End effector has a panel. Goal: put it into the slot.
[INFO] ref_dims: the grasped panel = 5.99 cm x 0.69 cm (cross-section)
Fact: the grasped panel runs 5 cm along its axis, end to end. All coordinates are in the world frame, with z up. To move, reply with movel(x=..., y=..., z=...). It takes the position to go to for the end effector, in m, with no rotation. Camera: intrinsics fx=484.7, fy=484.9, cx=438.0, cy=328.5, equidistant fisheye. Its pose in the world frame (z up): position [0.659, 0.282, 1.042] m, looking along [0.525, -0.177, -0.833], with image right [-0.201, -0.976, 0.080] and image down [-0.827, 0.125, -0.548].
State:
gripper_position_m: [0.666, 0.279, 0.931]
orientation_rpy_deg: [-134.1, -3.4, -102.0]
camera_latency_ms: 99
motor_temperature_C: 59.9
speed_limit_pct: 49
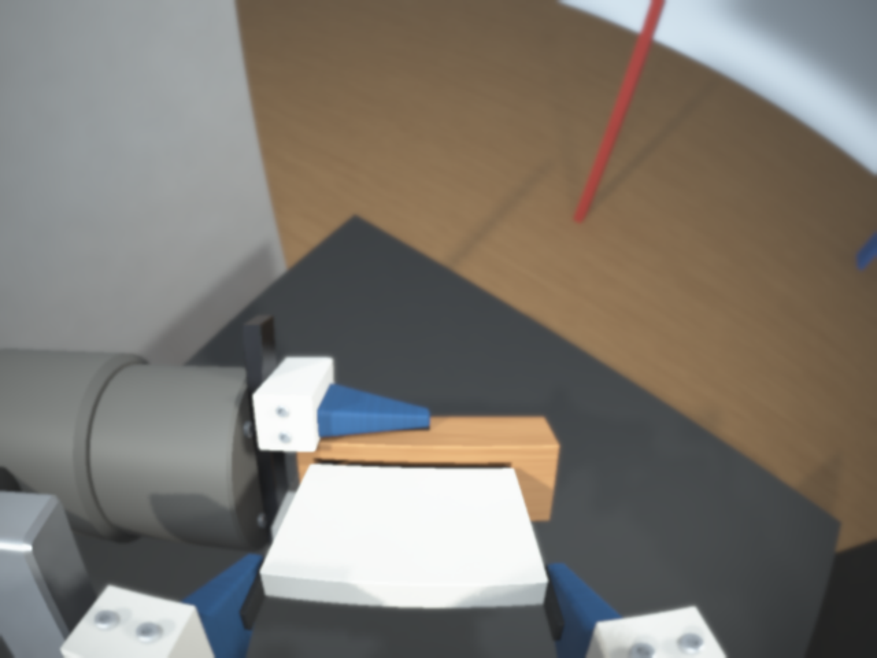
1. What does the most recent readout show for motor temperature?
59.9 C
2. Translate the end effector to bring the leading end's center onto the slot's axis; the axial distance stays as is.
movel(x=0.666, y=0.279, z=0.931)
